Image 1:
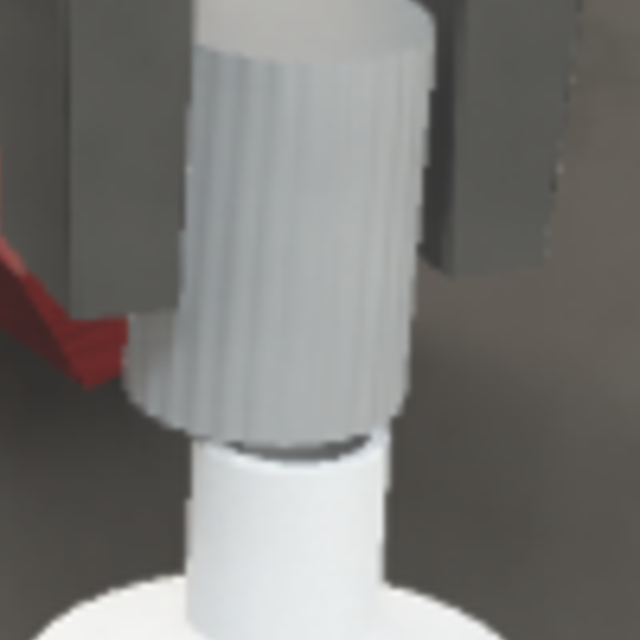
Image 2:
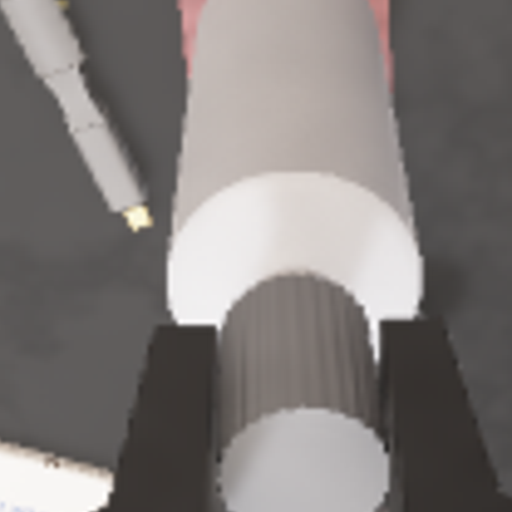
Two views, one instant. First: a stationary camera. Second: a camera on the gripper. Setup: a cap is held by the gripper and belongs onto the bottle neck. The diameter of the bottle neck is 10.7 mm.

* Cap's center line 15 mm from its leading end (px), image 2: (301, 428)

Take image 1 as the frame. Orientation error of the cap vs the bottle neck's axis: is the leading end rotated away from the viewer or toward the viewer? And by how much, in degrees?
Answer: 1° toward

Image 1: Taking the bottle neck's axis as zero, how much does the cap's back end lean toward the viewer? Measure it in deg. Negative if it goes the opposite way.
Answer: -1
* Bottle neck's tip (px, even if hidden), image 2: (296, 366)
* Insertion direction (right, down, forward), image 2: [-0.01, -0.51, 0.86]
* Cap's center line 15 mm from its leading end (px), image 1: (284, 134)
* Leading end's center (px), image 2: (295, 337)
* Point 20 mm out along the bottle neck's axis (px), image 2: (300, 494)
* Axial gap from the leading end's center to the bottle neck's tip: 0.6 mm
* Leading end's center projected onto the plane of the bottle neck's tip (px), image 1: (263, 399)
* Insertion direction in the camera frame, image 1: [-0.07, 0.97, 0.22]
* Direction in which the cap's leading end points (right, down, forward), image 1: [-0.09, 0.97, 0.21]
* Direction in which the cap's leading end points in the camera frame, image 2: [-0.03, -0.51, 0.86]
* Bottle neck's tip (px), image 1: (291, 429)
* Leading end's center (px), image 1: (264, 388)

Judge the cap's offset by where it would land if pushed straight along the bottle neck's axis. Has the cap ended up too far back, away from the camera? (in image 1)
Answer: Yes

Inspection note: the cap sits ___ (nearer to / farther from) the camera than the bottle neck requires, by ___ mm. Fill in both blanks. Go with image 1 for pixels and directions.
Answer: Farther from, 3.9 mm
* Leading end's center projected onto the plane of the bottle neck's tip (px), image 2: (295, 333)

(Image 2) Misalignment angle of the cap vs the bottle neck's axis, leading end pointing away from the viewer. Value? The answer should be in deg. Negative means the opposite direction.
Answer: 0
